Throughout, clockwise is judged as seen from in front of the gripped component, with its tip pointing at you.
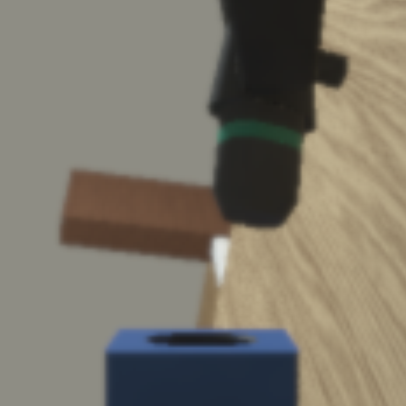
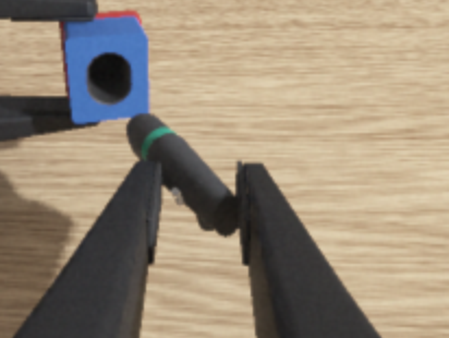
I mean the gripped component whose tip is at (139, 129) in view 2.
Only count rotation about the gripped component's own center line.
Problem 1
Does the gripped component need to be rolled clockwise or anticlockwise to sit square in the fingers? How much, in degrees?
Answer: anticlockwise, 14 degrees
